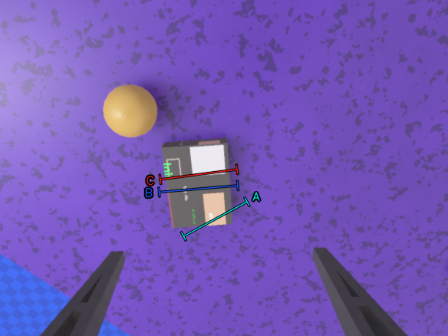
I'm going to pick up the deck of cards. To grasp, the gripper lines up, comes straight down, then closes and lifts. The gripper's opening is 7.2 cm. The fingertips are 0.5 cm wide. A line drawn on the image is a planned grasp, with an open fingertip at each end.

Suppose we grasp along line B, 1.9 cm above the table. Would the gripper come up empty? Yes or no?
Yes
